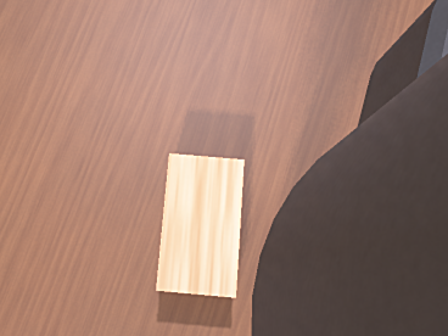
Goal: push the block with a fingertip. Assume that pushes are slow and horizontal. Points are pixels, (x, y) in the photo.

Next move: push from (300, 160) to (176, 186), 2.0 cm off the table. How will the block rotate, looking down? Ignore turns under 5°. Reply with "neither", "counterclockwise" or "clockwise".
counterclockwise

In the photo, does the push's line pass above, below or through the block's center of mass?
Above it

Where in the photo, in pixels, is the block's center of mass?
(200, 225)

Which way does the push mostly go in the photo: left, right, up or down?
left
